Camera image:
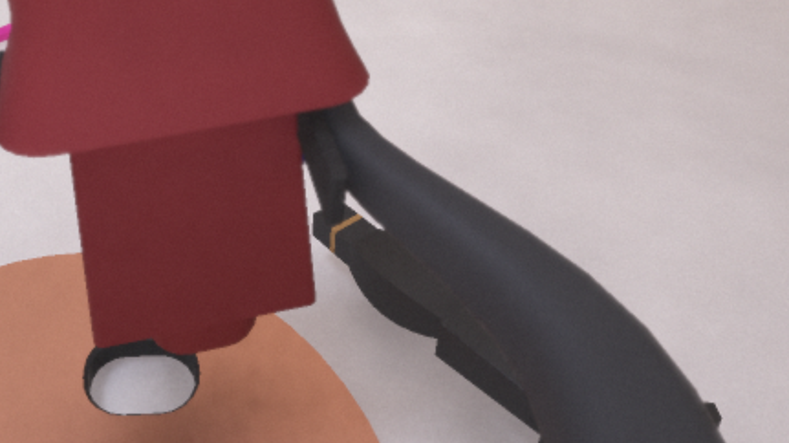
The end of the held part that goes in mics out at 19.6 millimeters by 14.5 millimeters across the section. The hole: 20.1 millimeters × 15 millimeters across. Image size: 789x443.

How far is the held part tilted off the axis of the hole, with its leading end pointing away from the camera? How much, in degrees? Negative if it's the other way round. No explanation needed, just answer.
0

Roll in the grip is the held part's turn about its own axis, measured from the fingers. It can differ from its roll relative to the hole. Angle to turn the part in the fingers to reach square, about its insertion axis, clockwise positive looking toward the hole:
+8°

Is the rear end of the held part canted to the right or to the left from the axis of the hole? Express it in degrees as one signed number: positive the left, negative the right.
4

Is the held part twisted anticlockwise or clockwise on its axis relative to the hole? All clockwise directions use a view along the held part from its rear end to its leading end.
Anticlockwise

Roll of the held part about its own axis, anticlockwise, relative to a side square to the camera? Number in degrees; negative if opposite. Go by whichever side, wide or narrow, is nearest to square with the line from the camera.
7
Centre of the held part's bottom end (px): (201, 316)
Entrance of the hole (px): (141, 371)
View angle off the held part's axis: 41°
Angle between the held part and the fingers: 90°
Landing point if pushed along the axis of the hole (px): (203, 372)
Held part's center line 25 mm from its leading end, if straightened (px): (198, 205)
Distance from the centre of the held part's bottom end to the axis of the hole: 11.5 mm
